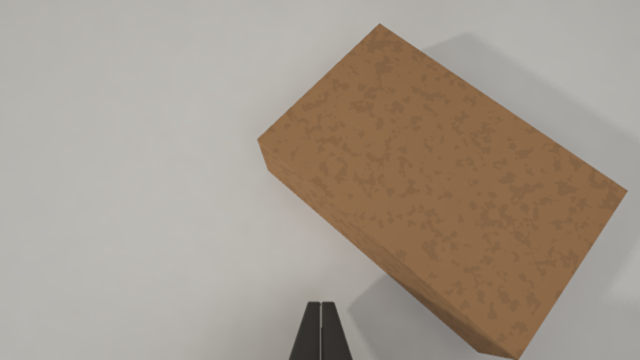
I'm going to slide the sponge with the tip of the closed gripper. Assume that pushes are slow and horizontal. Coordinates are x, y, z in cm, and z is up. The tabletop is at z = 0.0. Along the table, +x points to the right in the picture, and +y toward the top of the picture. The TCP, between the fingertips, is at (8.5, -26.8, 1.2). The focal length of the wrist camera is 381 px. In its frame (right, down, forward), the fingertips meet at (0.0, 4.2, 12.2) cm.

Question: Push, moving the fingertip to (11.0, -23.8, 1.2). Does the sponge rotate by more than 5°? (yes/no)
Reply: no
